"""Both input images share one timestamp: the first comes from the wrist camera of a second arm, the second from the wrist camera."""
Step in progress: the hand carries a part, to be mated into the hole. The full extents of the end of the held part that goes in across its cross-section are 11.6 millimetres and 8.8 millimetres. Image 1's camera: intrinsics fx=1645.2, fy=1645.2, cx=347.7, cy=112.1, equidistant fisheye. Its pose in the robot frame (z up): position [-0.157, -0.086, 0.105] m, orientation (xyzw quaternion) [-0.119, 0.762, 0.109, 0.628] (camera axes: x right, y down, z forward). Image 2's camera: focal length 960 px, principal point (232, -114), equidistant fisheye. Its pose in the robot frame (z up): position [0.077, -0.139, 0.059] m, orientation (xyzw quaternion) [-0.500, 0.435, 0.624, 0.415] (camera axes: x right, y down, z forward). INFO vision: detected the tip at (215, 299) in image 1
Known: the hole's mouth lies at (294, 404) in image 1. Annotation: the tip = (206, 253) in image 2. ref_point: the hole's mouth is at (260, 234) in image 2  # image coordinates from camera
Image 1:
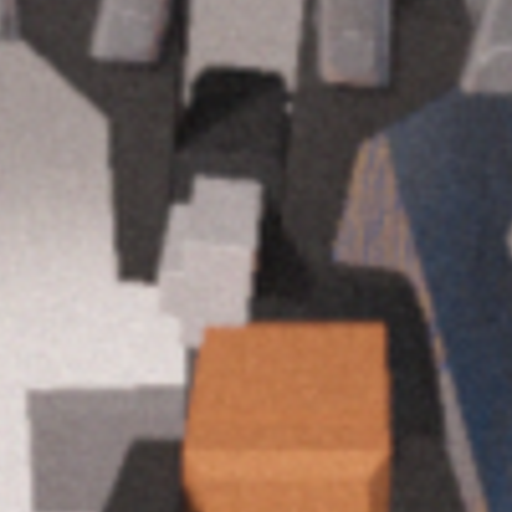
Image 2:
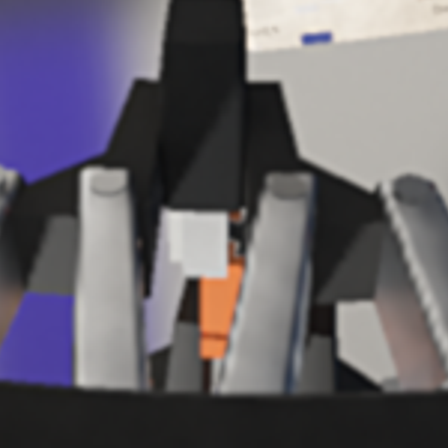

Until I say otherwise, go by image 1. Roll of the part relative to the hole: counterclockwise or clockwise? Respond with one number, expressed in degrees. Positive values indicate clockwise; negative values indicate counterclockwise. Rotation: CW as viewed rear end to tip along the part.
-7
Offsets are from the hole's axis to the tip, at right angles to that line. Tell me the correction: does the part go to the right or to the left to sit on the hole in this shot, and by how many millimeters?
To the right, 9 millimeters
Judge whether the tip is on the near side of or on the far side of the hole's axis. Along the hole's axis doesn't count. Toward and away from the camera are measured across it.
Near side
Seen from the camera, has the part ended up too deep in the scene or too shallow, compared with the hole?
Too shallow
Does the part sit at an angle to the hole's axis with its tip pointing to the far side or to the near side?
Far side
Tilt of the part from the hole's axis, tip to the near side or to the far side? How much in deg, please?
Far side, 2 deg
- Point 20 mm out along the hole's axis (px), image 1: (300, 309)
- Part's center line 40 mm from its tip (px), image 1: (236, 134)
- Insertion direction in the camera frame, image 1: [0.00, 0.35, -0.94]
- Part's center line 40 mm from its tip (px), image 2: (204, 34)
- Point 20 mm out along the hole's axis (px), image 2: (265, 135)
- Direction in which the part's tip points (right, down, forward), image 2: [-0.01, 0.94, 0.35]
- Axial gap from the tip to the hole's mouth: 3 mm
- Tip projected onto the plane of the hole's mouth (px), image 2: (206, 267)
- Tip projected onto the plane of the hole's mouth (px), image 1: (212, 314)
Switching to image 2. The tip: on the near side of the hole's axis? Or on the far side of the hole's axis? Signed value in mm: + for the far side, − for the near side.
-9
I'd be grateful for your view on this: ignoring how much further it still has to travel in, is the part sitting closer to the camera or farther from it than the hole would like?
closer
